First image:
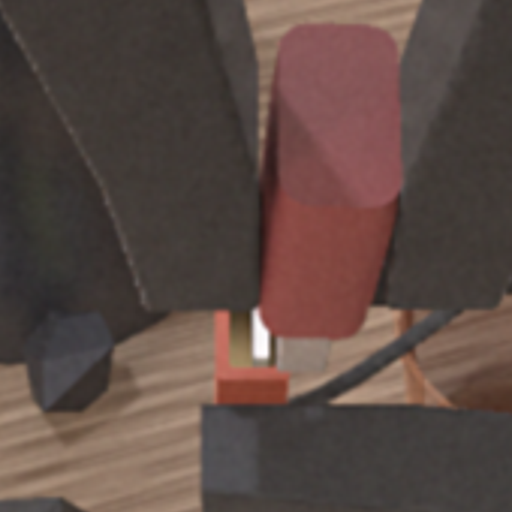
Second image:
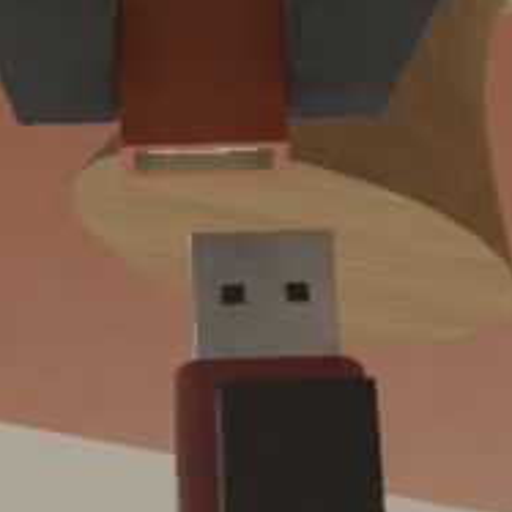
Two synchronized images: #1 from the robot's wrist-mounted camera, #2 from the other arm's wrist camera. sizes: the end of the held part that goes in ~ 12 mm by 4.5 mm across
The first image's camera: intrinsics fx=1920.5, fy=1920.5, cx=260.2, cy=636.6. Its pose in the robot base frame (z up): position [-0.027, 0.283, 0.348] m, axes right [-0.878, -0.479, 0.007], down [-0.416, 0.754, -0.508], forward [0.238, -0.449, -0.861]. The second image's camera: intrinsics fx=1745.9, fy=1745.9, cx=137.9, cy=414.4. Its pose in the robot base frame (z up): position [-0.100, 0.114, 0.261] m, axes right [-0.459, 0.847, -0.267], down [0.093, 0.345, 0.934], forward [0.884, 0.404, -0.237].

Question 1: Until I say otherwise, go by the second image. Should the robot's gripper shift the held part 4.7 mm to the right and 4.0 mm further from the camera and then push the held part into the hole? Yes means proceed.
No. That move goes the wrong way. Tilt the held part's rear end 2° further from the camera, pivoting on its leading end. Shift the held part 4.7 mm to the left and 4.0 mm further from the camera. Then slide it straight in.
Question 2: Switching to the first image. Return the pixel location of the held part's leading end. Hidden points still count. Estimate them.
(299,312)
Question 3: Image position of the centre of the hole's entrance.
(252,308)
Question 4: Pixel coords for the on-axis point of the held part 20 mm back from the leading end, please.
(319,217)
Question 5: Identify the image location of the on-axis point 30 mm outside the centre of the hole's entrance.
(259,163)
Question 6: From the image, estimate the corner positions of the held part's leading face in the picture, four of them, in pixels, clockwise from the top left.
(275,252), (323,253), (324,373), (276,372)
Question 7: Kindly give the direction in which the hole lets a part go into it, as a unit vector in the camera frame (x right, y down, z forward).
[-0.02, 0.24, 0.97]
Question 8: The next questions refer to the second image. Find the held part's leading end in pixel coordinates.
(260,240)
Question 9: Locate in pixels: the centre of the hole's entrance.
(203,161)
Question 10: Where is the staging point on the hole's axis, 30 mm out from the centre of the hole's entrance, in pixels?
(215,491)
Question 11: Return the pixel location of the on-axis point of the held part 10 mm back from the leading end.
(266,351)
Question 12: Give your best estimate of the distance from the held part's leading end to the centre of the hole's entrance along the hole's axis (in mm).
9.2
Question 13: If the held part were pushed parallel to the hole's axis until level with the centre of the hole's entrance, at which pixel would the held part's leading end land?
(256,140)
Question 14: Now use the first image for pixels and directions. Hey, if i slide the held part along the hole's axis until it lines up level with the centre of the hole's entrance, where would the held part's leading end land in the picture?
(295,350)
